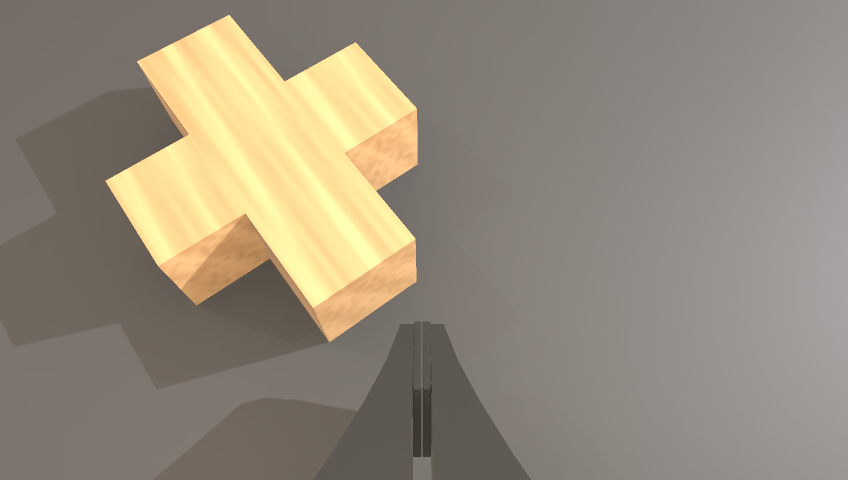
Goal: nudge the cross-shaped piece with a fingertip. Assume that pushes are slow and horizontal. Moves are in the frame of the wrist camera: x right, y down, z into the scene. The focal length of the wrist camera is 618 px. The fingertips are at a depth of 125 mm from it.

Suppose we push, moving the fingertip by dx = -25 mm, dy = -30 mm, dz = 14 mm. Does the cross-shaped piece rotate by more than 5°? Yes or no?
No

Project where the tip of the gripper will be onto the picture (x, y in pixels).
[310, 208]

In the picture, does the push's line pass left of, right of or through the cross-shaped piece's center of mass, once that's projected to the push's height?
Through it
